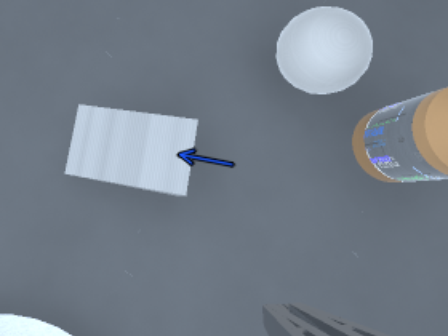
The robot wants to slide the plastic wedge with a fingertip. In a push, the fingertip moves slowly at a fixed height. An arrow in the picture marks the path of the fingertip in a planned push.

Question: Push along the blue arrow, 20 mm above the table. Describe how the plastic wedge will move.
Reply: It slides along with almost no turn.
